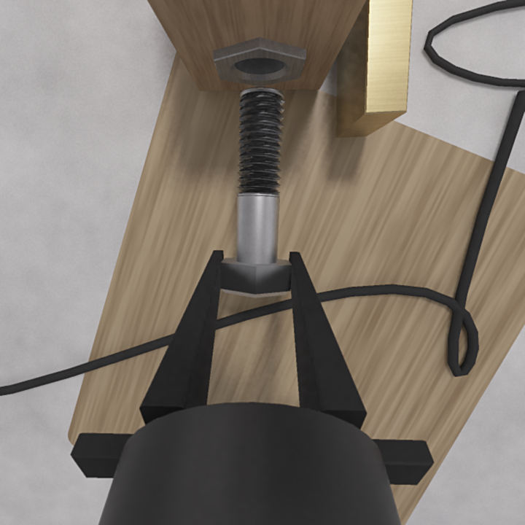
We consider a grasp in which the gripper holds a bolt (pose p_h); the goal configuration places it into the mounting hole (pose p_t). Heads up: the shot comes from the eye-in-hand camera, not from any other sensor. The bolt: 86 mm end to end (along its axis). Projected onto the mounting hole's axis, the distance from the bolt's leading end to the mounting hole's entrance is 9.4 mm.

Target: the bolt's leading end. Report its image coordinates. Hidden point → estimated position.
(262,95)
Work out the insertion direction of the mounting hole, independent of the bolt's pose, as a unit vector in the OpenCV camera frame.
[-0.01, -0.98, -0.22]
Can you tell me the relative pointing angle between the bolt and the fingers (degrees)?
62
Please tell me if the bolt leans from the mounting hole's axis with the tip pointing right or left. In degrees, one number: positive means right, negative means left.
2
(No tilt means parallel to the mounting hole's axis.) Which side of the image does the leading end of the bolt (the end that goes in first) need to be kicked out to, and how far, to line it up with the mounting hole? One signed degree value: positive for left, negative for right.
2°
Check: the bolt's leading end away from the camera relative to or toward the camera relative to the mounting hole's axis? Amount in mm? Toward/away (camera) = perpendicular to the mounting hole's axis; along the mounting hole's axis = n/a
1 mm away
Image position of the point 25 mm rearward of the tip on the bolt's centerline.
(260,155)
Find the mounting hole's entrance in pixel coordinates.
(259,70)
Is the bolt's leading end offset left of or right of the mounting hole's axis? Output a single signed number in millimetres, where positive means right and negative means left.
1
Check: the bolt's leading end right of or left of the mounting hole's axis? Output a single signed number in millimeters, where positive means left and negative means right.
-1
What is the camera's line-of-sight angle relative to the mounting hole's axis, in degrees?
71
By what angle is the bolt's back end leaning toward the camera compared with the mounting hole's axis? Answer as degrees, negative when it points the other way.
4
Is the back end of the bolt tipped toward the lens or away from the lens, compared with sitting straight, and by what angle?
Toward the lens, 4°
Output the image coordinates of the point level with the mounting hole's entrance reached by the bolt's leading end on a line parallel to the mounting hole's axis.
(262,70)
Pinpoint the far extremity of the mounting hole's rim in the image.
(259,79)
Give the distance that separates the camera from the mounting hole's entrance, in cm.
16.4 cm
